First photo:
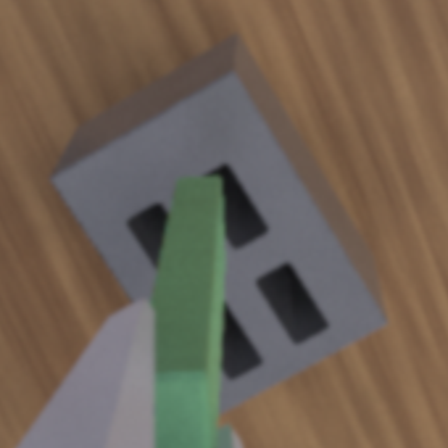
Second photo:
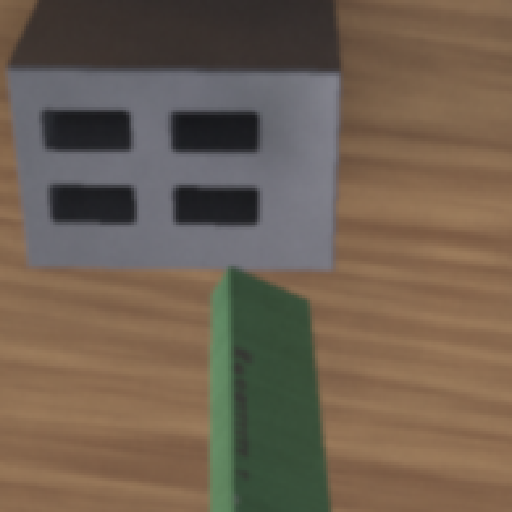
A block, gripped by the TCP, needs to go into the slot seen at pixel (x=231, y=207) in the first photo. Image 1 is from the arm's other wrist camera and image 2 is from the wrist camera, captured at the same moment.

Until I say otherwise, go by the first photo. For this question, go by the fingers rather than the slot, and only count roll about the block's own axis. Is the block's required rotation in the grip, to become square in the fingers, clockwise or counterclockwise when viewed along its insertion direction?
Counterclockwise

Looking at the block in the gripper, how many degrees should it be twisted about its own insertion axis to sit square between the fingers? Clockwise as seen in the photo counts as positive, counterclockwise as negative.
-28.5°

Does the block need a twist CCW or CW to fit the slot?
It needs a 28.4° twist CCW.

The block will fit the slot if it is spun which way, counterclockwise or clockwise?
counterclockwise

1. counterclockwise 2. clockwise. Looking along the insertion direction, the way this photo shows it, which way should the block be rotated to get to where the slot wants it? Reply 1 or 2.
1

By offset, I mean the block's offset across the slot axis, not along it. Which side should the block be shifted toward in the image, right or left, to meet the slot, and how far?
Right, 4.8 mm

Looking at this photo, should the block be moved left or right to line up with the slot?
It should be moved right.

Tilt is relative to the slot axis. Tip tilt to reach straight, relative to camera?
3.7° toward the camera.

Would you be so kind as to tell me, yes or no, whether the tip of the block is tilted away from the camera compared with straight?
Yes

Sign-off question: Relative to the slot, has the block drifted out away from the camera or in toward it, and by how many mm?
In toward the camera, 6.9 mm

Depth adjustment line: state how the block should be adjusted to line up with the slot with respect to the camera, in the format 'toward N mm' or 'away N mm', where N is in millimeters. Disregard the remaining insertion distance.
away 6.9 mm
